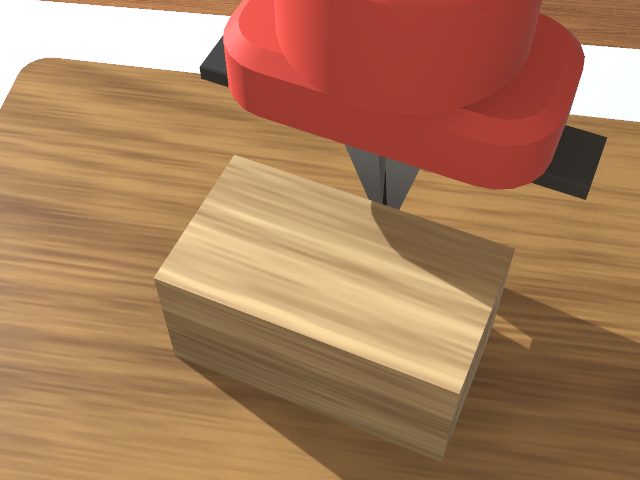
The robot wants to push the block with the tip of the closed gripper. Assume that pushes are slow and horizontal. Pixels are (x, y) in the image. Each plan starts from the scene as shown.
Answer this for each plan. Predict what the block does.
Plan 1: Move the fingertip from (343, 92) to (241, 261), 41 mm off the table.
It slides, and turns counterclockwise by about 30° (seen from above).
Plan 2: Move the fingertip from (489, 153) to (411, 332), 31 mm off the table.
It slides, and turns clockwise by about 30° (seen from above).
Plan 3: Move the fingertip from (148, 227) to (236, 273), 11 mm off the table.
It slides along with almost no turn.
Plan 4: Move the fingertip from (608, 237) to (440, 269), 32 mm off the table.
It slides, and turns clockwise by about 10° (seen from above).
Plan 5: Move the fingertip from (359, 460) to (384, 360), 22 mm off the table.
It slides, and turns counterclockwise by about 15° (seen from above).
